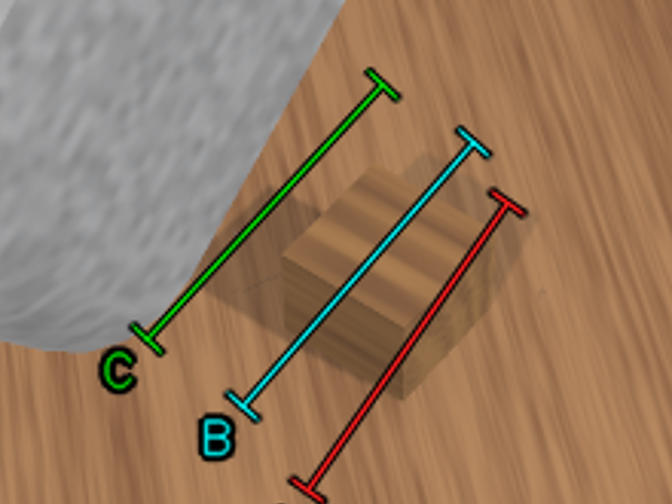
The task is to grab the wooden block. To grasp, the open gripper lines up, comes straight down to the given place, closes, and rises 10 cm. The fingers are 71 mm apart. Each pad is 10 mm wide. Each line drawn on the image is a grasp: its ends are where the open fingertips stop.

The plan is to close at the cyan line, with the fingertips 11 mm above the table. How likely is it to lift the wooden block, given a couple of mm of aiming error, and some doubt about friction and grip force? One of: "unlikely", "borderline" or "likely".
likely
